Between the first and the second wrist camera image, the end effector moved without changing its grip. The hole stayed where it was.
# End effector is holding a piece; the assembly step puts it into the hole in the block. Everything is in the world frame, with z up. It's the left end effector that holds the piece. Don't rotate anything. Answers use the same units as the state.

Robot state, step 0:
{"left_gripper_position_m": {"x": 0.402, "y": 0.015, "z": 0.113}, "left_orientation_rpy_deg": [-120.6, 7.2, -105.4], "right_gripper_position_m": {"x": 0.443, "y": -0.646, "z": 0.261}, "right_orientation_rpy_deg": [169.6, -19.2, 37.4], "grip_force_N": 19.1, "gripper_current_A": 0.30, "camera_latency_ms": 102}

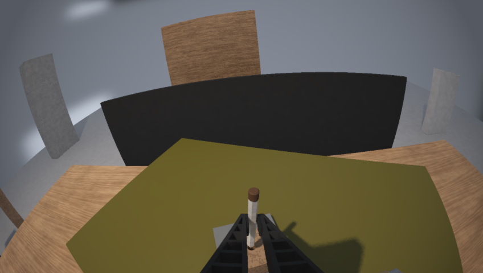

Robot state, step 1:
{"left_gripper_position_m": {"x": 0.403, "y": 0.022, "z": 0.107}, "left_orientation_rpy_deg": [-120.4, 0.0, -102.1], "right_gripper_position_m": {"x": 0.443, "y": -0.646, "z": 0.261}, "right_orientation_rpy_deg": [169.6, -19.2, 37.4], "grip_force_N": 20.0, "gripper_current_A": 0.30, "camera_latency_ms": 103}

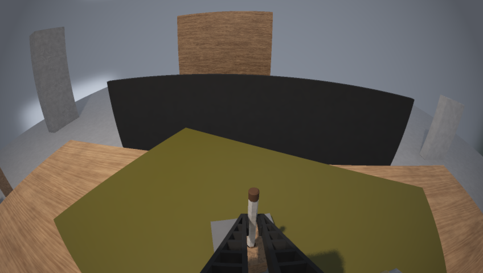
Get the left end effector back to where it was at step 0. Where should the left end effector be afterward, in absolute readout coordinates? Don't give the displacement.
{"x": 0.402, "y": 0.015, "z": 0.113}
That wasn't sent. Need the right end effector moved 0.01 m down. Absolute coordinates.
{"x": 0.443, "y": -0.646, "z": 0.251}
